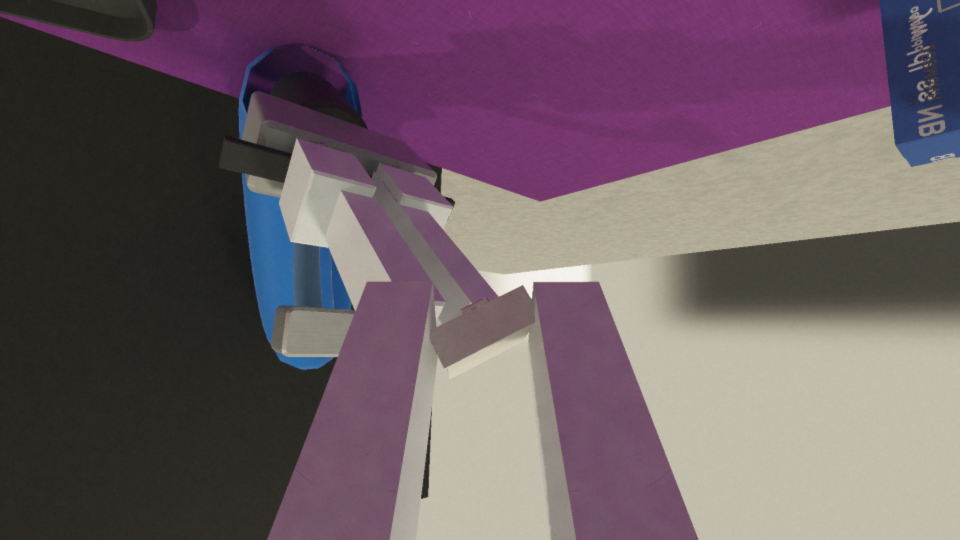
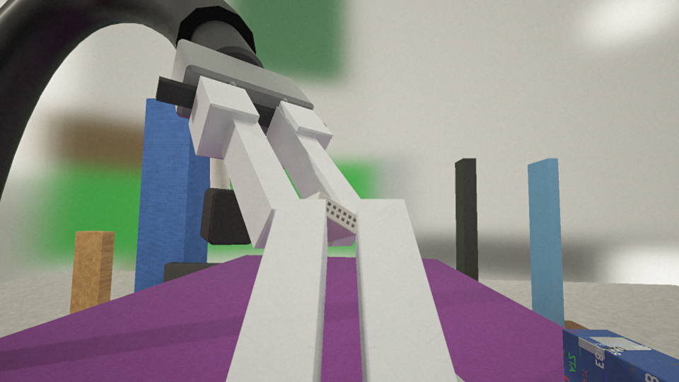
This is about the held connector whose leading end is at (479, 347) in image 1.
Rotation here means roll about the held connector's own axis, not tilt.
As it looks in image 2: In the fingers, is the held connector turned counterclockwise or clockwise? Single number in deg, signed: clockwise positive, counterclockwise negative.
27.6
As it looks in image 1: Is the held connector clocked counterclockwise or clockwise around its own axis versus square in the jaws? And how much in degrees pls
Counterclockwise, 27.6 degrees
